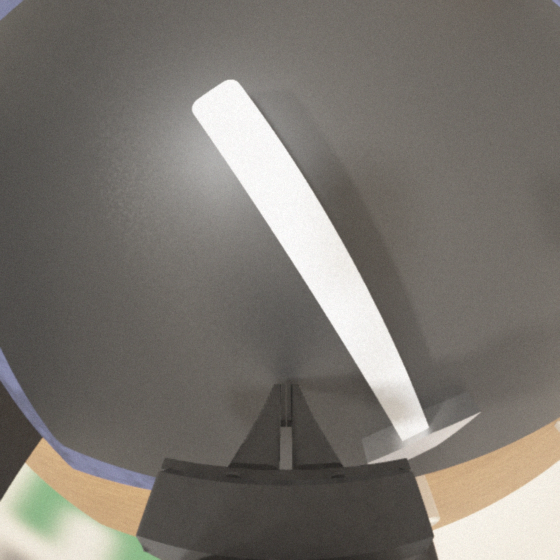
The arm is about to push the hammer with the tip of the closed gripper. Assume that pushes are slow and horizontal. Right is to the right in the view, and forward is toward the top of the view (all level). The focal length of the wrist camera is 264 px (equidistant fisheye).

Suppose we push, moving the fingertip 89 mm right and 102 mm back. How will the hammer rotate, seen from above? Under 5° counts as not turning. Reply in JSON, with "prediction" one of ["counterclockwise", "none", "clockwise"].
{"prediction": "counterclockwise"}

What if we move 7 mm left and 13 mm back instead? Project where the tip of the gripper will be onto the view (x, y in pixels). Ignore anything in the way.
(272, 404)
